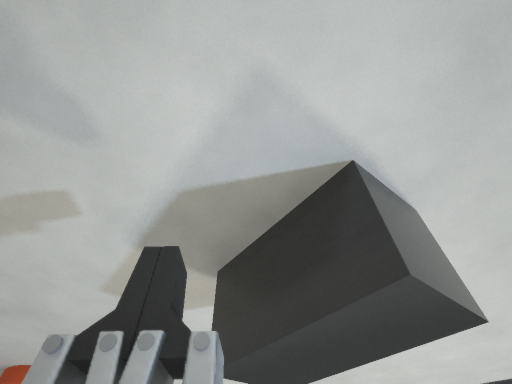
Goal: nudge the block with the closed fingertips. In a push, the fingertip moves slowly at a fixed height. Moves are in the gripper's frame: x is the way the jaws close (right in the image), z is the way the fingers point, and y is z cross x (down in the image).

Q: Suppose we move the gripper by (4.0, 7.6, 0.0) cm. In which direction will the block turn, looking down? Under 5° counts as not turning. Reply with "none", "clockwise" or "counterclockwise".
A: counterclockwise

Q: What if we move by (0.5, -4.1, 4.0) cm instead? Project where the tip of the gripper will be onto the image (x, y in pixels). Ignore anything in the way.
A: (179, 119)

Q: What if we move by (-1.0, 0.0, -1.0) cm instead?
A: (133, 283)
